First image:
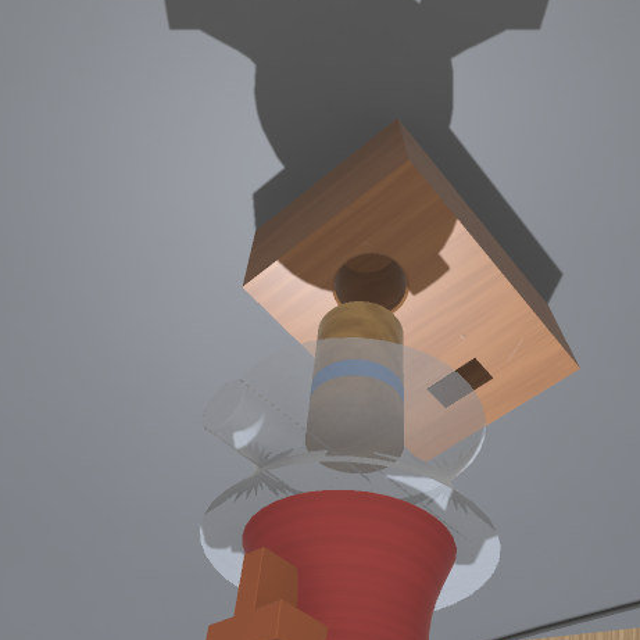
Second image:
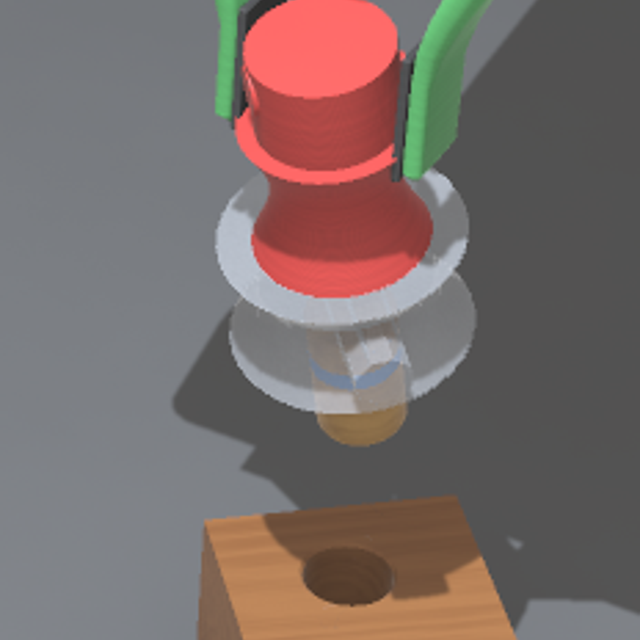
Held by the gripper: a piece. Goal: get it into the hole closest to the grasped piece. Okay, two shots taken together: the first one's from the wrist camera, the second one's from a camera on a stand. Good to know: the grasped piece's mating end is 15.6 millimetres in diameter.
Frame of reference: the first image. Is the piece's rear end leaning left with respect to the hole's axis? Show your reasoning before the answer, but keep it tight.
Leading end at (360, 331)
50 mm back along its center line: (345, 598)
If it were straight, that would be at (372, 549)
The difference has a component of 32.3 px left
At about 7.88 px/mm, that's 32.3 / 7.88 = 4.1 mm
Its rear end leans asin(4.1 / 50) = 5° that way, so its leading end points right
So: Yes
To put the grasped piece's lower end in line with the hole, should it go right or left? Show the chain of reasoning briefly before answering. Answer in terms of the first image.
Leading end at (360, 331), hole at (370, 287)
Gap along the axis ≈ 29.6 mm
Pushed straight in, it lands at (356, 258)
Its miss has a component of 12.0 px left
Scale that way ≈ 4.53 px/mm
Offset = 12.0 / 4.53 = 2.6 mm
So: Right
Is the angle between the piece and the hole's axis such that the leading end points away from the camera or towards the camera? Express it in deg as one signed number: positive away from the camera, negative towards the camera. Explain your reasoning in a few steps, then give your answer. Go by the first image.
Leading end at (360, 331)
50 mm back along its center line: (345, 598)
If it were straight, that would be at (372, 549)
The difference has a component of 55.6 px away from the camera
At about 5.44 px/mm, that's 55.6 / 5.44 = 10.2 mm
Its rear end leans asin(10.2 / 50) = 12° that way, so its leading end points towards the camera
So: -12
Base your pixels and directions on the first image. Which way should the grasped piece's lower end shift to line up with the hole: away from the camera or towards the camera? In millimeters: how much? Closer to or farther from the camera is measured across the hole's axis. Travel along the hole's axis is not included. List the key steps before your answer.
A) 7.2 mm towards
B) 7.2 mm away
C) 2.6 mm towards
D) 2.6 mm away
The first image: leading end at (360, 331), hole at (370, 287)
The second image: leading end at (362, 413), hole at (348, 573)
Let g be the gap along the axis, d the offset away from the first image's camera, and s the offset to the right in the first image
s ≈ -2.6 mm
In the first image it looks 7.9 mm out along the axis: 0.48 g + 0.87 d + 0.01 s = 7.9
In the second image it looks 27.5 mm out along the axis: 0.76 g - 0.62 d - 0.2 s = 27.5
Solving: g = 29.6 mm, d = -7.2 mm
So: B
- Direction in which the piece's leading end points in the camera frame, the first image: [0.06, -0.65, 0.76]
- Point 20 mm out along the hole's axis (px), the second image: (357, 485)
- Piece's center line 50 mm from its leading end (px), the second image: (338, 203)
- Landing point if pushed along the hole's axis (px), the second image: (349, 545)
